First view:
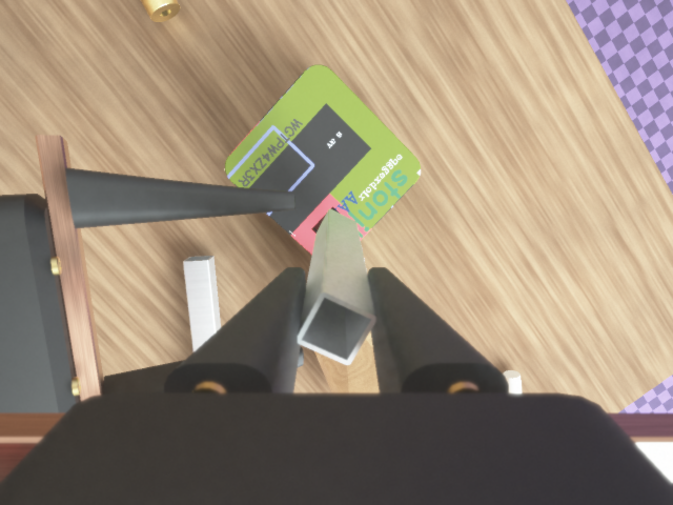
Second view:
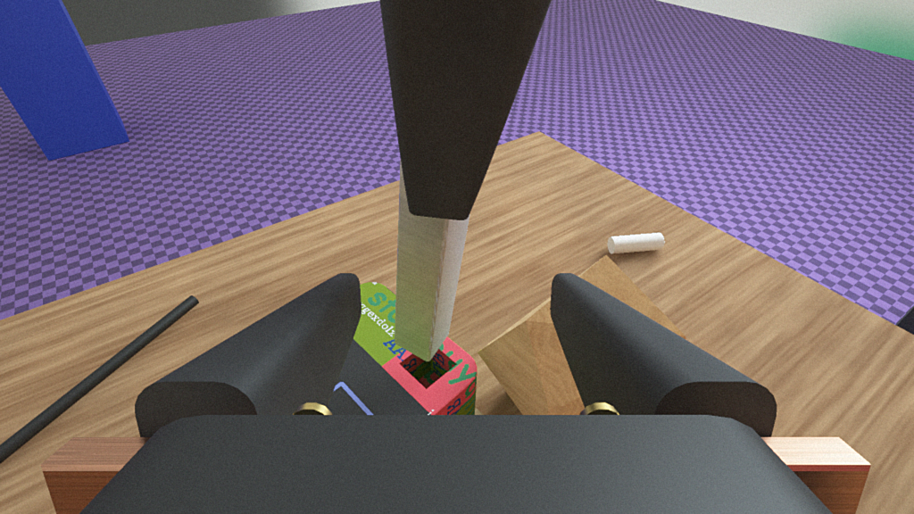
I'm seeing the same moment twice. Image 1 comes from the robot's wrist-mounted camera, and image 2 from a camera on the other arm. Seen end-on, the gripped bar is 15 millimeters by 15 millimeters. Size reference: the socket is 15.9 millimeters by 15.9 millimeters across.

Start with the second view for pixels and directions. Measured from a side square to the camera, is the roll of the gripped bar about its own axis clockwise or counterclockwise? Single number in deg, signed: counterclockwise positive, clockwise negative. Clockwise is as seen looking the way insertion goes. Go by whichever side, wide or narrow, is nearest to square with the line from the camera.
-27

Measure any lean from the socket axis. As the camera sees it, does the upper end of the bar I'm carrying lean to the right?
Yes

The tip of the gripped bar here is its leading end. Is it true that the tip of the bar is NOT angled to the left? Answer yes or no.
no

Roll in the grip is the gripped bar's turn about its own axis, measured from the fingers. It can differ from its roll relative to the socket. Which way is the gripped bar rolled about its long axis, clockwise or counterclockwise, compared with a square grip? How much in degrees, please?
Clockwise, 27°

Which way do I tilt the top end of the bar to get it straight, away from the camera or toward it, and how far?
Away from the camera, 5 degrees

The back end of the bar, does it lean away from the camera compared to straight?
No

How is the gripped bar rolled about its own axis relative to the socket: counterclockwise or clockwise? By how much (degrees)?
Counterclockwise, 17°

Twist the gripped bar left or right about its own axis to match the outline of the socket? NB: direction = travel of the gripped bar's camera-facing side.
Left

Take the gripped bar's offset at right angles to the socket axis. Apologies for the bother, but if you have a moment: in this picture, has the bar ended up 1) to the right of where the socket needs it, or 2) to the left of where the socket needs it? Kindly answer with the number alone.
2

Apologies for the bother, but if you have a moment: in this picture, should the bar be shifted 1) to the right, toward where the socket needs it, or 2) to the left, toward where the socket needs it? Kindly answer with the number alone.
1

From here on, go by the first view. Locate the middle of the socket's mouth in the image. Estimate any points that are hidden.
(333, 228)

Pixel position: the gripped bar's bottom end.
(336, 229)

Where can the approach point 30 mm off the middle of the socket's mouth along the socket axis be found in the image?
(338, 237)

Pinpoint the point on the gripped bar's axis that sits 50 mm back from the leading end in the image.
(336, 263)

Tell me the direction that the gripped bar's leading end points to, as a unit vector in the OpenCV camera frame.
[0.00, -0.30, 0.95]

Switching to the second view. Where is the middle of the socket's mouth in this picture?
(428, 363)

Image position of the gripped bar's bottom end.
(421, 337)

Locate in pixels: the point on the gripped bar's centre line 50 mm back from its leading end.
(432, 239)

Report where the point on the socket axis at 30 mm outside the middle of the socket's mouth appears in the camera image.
(424, 311)

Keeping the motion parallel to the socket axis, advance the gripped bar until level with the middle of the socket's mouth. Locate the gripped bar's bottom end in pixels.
(423, 362)

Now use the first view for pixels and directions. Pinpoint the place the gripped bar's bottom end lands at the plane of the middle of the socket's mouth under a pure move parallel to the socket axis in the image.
(333, 225)

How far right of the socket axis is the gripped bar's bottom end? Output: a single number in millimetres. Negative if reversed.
0.4
